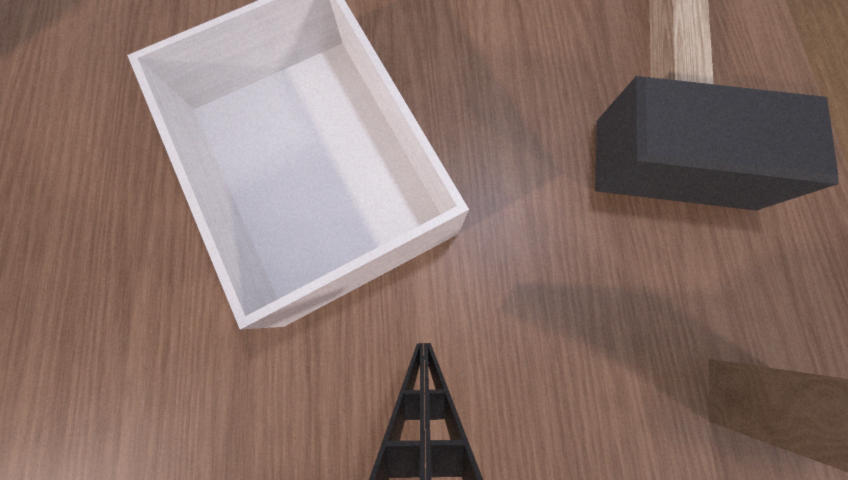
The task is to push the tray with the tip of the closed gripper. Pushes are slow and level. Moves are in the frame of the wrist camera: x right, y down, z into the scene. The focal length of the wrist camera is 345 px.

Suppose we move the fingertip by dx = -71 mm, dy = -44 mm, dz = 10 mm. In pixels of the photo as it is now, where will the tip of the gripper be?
(273, 251)

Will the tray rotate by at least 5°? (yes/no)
yes

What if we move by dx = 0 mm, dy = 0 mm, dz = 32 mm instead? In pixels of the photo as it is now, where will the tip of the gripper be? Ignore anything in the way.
(423, 332)

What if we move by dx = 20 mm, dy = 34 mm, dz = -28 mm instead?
(480, 473)

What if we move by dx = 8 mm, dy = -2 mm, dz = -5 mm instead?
(442, 350)

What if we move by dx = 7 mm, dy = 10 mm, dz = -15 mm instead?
(441, 390)

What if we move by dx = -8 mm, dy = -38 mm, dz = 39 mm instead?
(409, 260)
